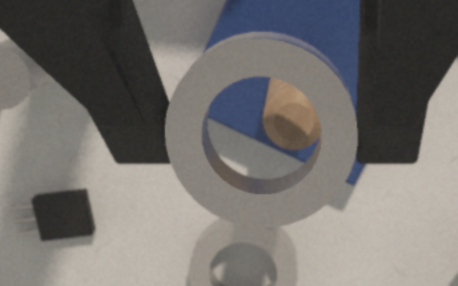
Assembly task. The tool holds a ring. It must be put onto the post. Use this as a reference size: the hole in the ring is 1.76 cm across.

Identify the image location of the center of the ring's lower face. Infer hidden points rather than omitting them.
[264, 124]
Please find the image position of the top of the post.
[293, 122]
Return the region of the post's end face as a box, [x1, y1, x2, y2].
[274, 102, 313, 141]
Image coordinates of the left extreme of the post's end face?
[274, 122]
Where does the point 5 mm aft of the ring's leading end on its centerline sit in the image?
[262, 131]
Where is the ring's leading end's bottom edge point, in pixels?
[266, 210]
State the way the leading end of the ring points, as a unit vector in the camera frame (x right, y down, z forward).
[-0.03, -0.35, 0.93]
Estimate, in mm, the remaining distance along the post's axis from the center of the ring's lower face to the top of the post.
Hard to tell from nearly end-on: roughly 7 to 24 mm. A side view would help.
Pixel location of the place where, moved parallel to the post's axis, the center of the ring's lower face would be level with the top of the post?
[267, 104]
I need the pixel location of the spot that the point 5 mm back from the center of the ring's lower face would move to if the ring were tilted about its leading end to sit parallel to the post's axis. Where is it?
[263, 131]
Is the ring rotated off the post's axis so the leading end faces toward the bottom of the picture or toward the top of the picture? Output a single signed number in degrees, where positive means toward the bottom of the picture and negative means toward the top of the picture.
0.2
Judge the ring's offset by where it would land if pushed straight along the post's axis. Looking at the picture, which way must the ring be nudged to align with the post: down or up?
Down
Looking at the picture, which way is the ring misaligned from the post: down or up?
Up
